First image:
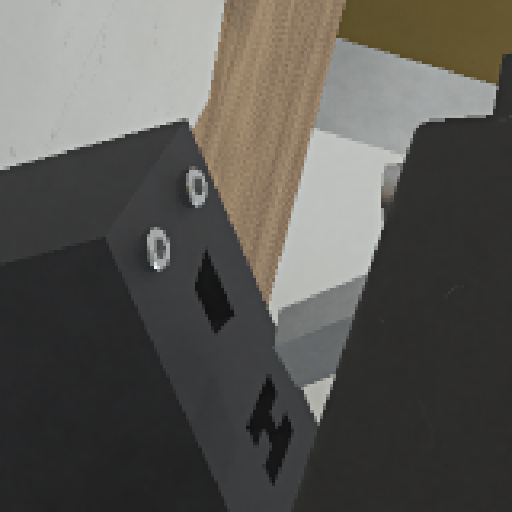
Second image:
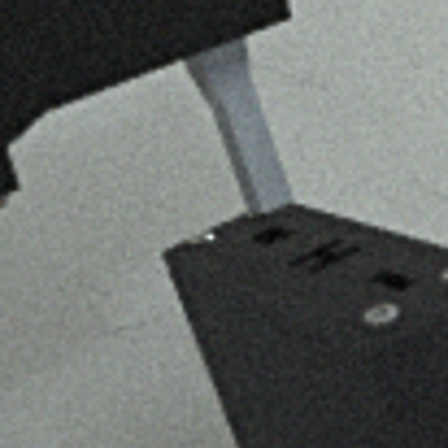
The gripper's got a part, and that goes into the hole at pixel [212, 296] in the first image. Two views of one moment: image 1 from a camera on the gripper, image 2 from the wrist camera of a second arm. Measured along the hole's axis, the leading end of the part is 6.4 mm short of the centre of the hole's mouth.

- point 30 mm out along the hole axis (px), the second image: (201, 34)

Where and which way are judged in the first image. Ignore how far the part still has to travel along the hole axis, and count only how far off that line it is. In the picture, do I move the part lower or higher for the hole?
Move it higher in the picture.

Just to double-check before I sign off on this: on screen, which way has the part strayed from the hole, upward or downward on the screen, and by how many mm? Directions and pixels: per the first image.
Downward, 7.4 mm
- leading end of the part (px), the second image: (269, 207)

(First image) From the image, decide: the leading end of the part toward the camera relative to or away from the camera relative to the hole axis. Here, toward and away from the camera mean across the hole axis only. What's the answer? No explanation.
away
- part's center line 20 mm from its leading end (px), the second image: (218, 64)
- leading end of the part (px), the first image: (290, 354)
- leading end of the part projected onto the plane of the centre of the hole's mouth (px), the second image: (284, 249)

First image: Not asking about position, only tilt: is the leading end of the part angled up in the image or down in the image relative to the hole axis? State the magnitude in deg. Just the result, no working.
down, 7 degrees

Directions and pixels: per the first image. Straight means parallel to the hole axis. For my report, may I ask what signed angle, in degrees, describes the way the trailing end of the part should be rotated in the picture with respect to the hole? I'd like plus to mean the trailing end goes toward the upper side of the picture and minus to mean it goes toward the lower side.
-7°
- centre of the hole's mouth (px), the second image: (271, 235)
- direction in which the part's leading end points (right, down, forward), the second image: [0.34, 0.90, 0.28]
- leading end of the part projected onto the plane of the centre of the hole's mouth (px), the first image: (234, 368)
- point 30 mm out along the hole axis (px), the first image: (480, 227)

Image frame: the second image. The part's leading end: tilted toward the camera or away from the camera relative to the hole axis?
toward

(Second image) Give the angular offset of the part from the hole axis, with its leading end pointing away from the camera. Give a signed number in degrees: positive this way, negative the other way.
-7
